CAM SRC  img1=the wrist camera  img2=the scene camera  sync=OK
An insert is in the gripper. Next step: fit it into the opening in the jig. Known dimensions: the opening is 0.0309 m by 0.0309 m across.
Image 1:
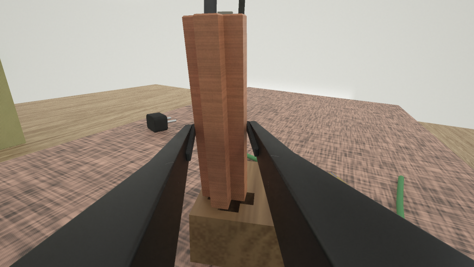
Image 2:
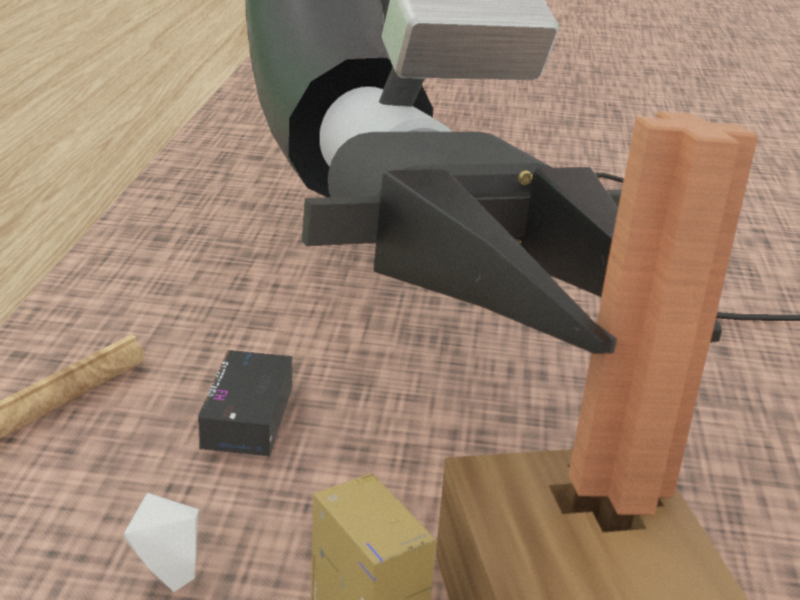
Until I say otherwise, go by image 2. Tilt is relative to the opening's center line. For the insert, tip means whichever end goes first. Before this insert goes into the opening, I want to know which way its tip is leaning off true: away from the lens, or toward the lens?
Toward the lens
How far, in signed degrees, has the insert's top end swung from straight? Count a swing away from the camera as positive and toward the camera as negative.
+7°
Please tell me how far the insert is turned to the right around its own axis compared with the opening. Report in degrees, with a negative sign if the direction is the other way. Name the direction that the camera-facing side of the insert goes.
-4
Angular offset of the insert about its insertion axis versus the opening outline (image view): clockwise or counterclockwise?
clockwise
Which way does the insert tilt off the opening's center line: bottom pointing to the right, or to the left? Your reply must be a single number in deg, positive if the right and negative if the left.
-1
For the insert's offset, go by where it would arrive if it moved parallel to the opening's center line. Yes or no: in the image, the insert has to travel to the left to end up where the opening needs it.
Yes
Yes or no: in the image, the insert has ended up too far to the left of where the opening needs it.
No
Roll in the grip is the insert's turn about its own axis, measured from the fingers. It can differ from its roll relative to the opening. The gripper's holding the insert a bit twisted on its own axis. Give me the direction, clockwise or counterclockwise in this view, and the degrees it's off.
Clockwise, 17°
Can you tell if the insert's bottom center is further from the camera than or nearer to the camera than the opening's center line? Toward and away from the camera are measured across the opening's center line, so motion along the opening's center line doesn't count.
Further
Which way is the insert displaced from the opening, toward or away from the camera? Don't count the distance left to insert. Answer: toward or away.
away
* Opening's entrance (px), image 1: x=231, y=196
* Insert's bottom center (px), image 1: x=225, y=193
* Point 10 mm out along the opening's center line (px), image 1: x=232, y=183
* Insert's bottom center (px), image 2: x=620, y=487
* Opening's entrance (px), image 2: x=605, y=495
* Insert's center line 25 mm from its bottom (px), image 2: x=636, y=412
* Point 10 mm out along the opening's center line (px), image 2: x=611, y=468
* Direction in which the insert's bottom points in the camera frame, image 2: [-0.10, 0.92, 0.38]
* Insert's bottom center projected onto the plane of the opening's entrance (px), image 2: x=619, y=492
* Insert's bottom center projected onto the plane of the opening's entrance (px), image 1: x=225, y=196
